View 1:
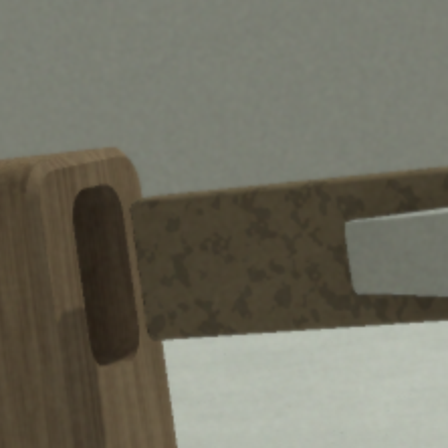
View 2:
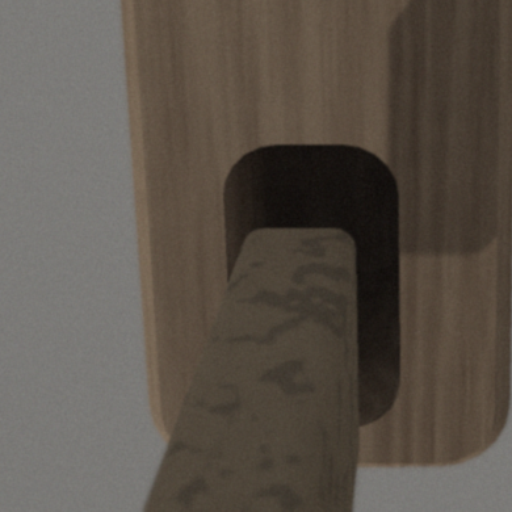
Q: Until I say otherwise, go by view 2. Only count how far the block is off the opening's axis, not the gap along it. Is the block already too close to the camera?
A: No

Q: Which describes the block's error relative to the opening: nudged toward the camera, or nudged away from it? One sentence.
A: It's nudged away from the camera.

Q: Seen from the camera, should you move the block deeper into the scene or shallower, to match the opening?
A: Shallower
